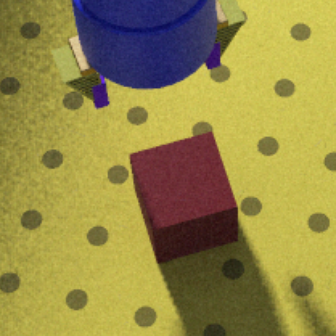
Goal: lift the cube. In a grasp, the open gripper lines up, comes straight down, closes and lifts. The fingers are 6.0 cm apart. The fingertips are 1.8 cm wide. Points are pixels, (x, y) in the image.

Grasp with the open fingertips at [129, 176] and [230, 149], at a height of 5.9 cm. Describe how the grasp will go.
The fingers miss it, and close on air.
